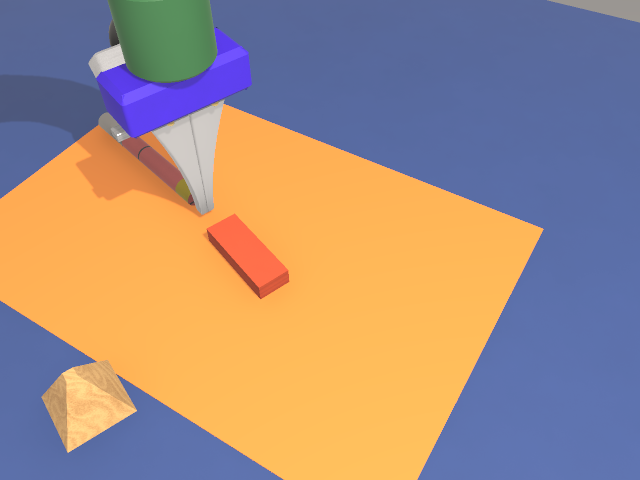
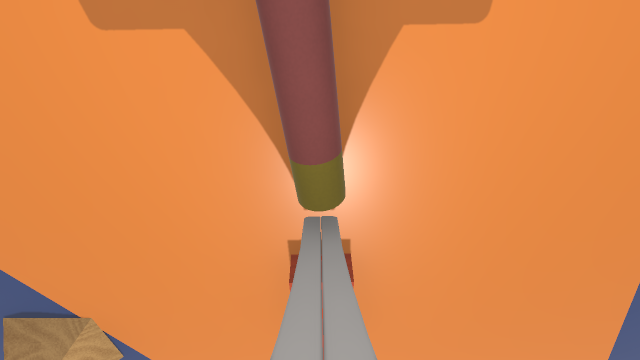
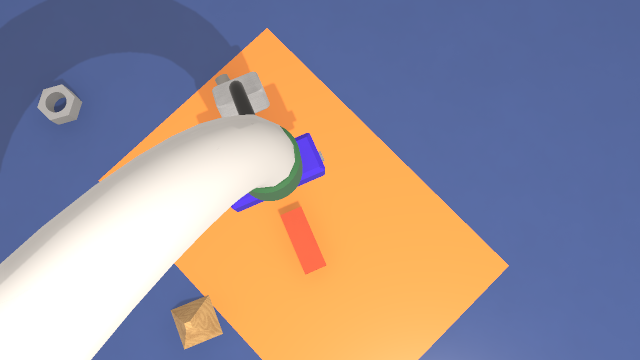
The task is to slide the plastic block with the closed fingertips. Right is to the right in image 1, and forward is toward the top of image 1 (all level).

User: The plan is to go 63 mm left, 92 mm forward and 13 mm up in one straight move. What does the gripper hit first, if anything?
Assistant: The marker
